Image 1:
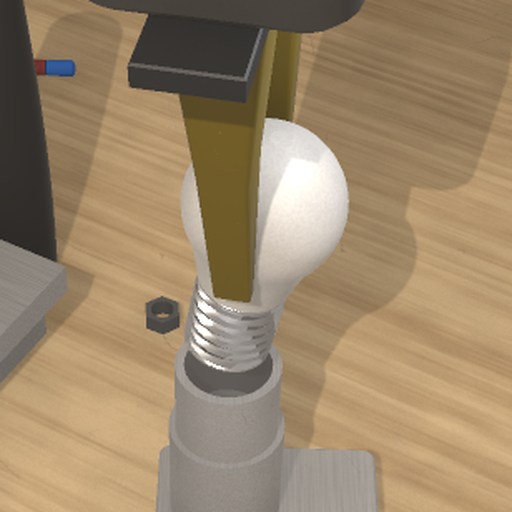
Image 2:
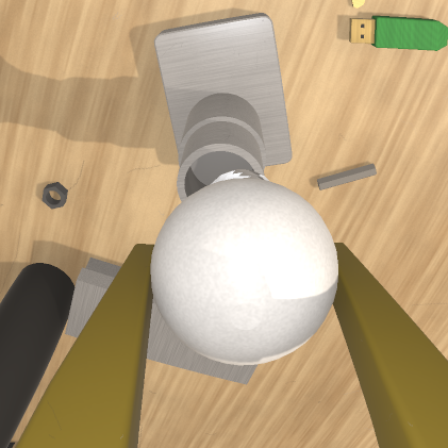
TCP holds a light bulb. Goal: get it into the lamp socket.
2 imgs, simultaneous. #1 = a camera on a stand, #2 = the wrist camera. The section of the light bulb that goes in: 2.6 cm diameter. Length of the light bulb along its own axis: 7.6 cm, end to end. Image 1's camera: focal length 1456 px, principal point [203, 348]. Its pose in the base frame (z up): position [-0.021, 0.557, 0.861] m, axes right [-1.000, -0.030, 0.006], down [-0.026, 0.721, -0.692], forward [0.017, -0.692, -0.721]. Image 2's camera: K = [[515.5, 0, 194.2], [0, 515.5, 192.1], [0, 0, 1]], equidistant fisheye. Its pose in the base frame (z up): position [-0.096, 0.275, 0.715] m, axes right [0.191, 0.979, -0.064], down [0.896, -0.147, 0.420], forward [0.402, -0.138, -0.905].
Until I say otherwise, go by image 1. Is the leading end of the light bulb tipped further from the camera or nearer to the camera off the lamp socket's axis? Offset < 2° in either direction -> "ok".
ok
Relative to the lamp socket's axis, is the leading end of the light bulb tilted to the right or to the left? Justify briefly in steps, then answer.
Leading end at [226, 340]
50 mm back along its center line: [261, 214]
If it were straight, that would be at [230, 208]
The difference has a component of 31.3 px to the right
At about 3.81 px/mm, that's 31.3 / 3.81 = 8.2 mm
Its tail end leans asin(8.2 / 50) = 9° that way, so its leading end points to the left
=> left
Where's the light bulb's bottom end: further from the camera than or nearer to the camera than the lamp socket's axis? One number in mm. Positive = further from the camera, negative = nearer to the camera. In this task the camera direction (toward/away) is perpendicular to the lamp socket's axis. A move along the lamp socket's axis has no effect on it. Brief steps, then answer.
Image 1: leading end at [226, 340], lamp socket at [228, 364]
Image 2: leading end at [241, 205], lamp socket at [220, 185]
Let g be the gap along the axis, d the offset away from image 1's camera, and s the offset to the right in image 1
s ≈ -0.7 mm
In image 1 it looks 6.7 mm out along the axis: 0.68 g + 0.73 d = 6.7
In image 2 it looks 7.1 mm across the axis (right is positive): -0.98 d - 0.21 s = 7.1
Solving: g = 17.5 mm, d = -7.1 mm
=> -7.1
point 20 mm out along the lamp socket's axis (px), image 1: [229, 317]
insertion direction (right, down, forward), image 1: [-0.01, 0.69, 0.72]
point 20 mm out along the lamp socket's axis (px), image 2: [219, 210]
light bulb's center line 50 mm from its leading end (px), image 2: [244, 264]
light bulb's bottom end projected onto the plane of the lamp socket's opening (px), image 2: [240, 184]
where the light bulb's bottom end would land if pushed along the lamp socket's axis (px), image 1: [225, 381]
